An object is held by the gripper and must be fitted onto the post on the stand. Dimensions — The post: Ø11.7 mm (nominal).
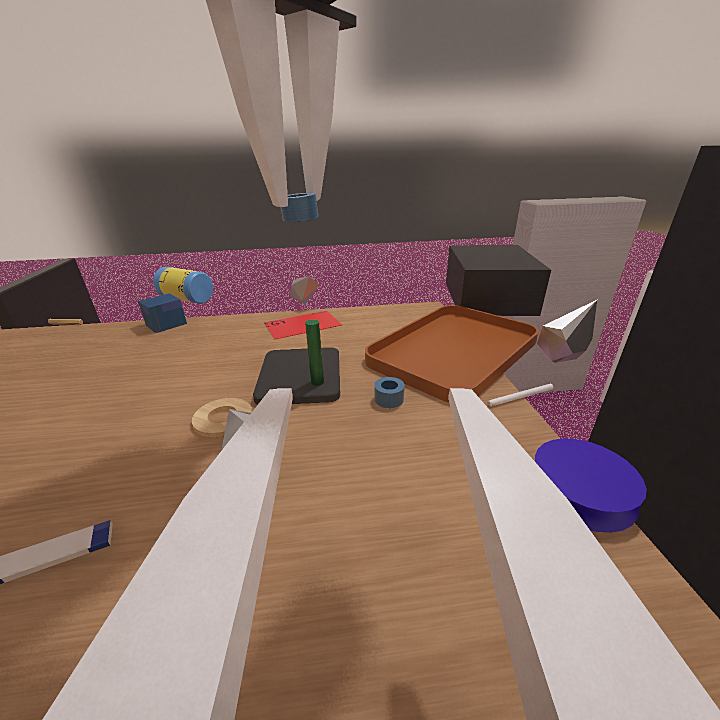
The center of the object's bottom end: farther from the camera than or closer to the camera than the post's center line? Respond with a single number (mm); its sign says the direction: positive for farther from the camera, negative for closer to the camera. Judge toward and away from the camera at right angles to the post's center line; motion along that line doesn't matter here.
1.8
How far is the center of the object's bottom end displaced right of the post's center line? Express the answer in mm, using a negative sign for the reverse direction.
-1.2
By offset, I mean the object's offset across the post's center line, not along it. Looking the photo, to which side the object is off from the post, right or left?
Left
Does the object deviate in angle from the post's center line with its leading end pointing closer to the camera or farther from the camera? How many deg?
0°
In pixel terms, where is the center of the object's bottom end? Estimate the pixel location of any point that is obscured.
(300, 218)
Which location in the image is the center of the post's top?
(312, 322)
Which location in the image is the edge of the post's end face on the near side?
(312, 324)
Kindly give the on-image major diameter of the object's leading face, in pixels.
36 px
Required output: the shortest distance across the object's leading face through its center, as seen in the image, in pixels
6 px
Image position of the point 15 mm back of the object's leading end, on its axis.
(297, 196)
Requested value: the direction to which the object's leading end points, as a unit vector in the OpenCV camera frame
[0.09, 0.85, 0.52]
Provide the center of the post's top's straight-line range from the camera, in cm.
31.2 cm
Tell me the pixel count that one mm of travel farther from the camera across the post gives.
0.5
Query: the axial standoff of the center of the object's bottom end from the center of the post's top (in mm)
79.7 mm
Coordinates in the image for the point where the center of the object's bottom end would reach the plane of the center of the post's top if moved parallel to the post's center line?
(310, 321)
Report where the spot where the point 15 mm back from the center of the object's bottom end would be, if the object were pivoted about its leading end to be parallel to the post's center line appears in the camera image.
(298, 195)
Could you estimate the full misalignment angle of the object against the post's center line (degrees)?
4°
